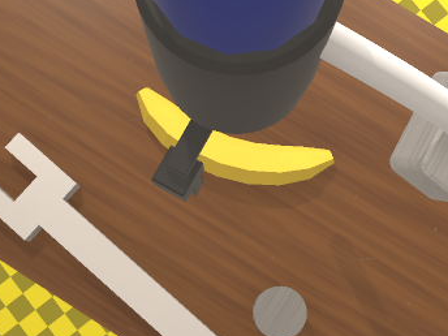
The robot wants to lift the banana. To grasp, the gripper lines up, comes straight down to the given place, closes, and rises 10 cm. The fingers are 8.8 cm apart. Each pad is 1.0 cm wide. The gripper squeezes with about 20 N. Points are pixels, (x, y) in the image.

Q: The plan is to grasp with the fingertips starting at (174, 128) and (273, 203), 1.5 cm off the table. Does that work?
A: No
